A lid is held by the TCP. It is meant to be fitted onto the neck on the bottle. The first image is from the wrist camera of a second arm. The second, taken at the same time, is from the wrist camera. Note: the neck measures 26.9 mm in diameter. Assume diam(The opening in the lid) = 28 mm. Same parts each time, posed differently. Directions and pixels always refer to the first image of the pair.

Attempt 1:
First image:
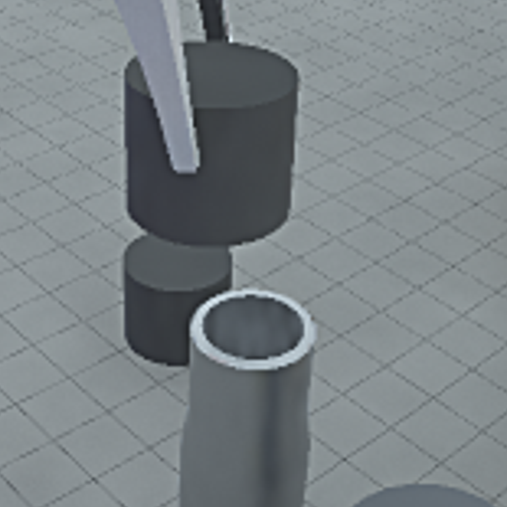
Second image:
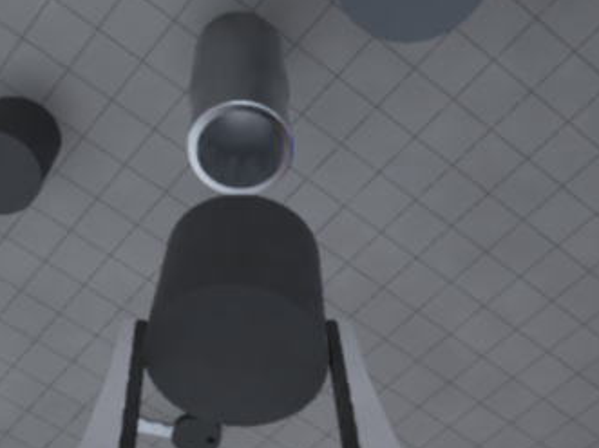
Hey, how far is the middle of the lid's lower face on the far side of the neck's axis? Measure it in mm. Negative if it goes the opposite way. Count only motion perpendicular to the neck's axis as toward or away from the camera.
1.0
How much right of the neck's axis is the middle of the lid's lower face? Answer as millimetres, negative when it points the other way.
-10.4
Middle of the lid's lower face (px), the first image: (207, 205)
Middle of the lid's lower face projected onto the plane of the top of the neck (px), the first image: (204, 321)

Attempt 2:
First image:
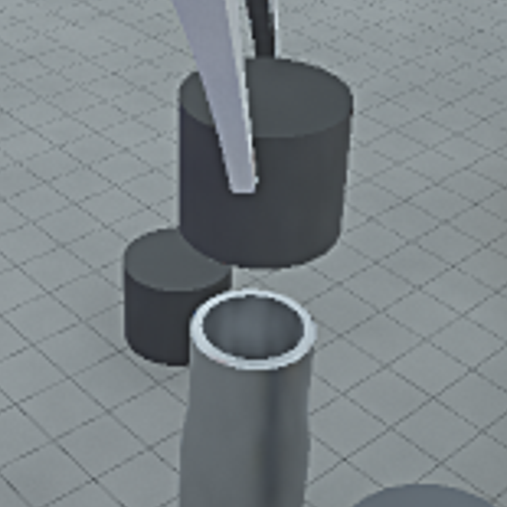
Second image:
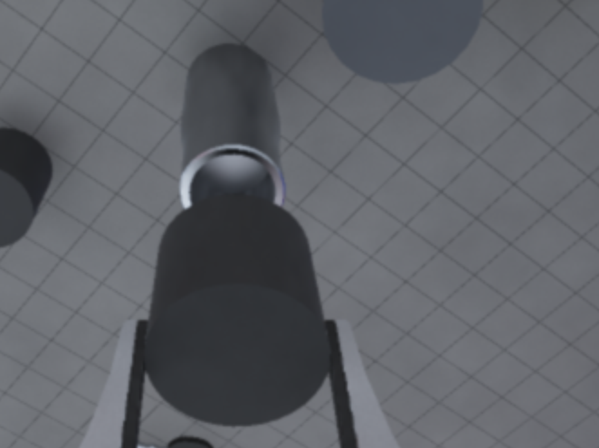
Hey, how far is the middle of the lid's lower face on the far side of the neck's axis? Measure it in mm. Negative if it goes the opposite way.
0.0
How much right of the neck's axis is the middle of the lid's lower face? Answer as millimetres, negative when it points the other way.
0.0
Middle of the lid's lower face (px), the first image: (259, 222)
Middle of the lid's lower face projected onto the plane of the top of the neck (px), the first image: (253, 326)

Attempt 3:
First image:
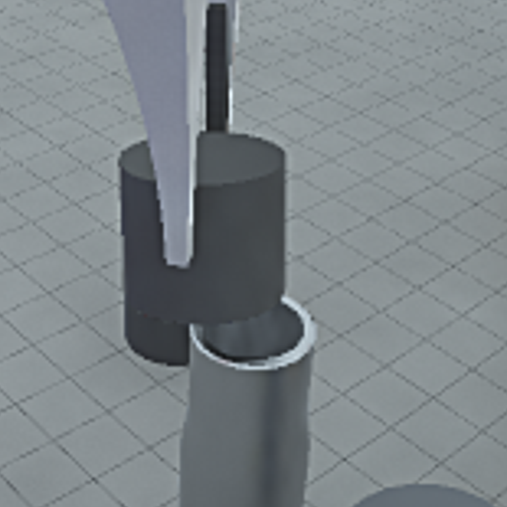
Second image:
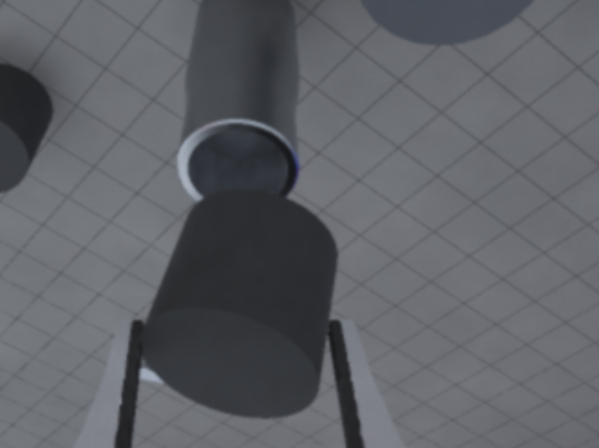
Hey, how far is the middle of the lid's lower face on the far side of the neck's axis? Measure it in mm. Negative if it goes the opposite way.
-3.7
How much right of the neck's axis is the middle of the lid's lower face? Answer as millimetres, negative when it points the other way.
-10.5
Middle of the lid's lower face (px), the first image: (204, 289)
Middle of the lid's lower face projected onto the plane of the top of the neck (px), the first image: (203, 335)

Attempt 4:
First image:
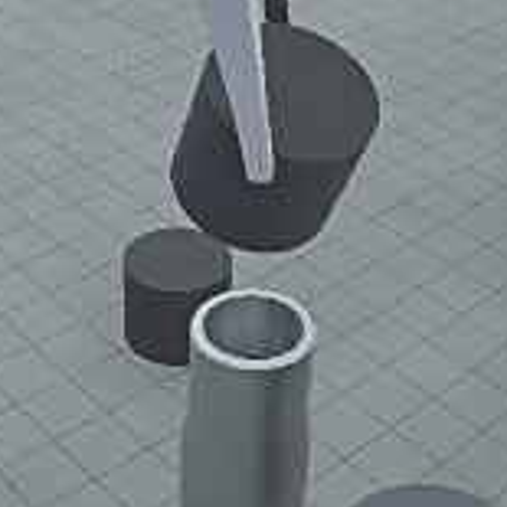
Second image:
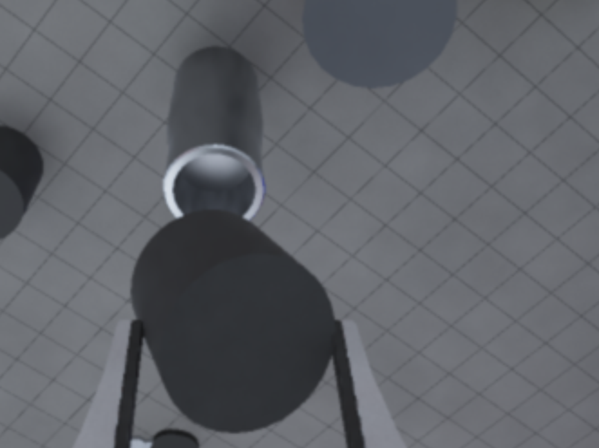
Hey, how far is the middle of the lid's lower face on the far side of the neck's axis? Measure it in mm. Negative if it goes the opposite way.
1.7
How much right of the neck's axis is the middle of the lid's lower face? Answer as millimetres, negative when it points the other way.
-2.0
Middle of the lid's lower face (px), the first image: (251, 184)
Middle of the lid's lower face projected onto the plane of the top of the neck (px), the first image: (244, 320)

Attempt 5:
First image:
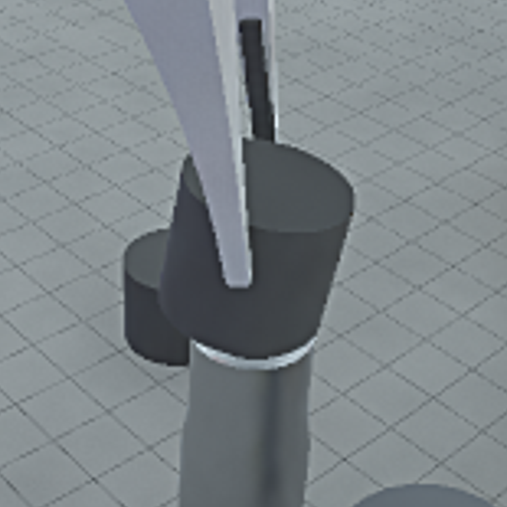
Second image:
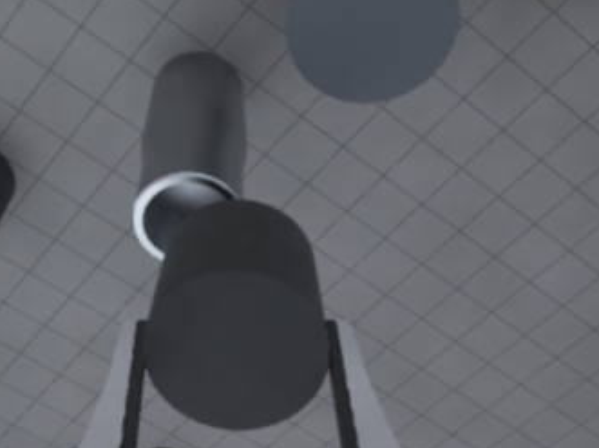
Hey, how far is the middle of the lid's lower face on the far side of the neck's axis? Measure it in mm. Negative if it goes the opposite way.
-11.2
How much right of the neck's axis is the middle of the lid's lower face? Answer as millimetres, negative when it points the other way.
-3.1
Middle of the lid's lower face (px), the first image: (239, 305)
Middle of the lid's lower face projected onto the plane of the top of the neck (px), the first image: (236, 359)

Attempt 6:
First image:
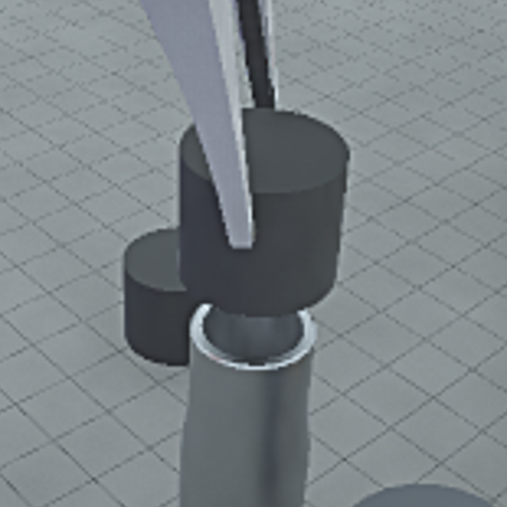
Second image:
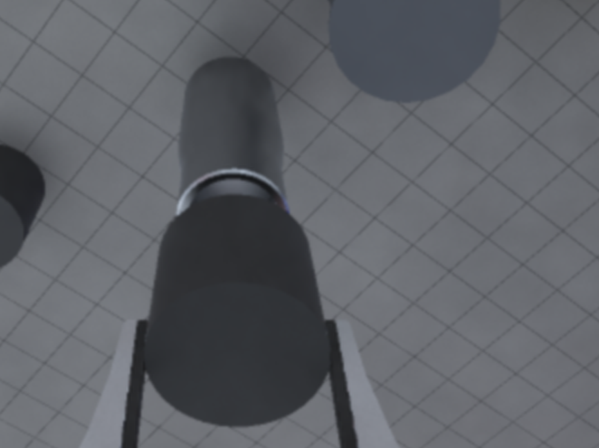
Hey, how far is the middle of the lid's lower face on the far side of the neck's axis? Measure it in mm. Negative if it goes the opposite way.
-0.1
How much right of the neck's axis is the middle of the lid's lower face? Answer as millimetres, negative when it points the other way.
0.0
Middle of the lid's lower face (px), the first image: (257, 269)
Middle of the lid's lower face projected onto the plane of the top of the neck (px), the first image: (253, 326)
